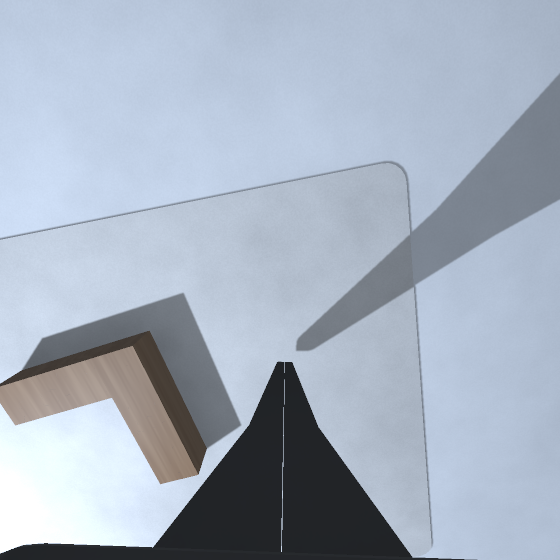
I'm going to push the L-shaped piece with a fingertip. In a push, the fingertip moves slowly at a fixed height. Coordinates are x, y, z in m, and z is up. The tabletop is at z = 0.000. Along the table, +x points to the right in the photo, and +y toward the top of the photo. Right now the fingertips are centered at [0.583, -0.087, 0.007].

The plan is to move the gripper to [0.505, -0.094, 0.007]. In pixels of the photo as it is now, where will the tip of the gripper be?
[139, 376]

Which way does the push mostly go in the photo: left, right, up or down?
left

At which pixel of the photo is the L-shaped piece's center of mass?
[117, 398]

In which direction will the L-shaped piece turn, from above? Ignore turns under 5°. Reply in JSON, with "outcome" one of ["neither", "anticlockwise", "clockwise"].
{"outcome": "anticlockwise"}
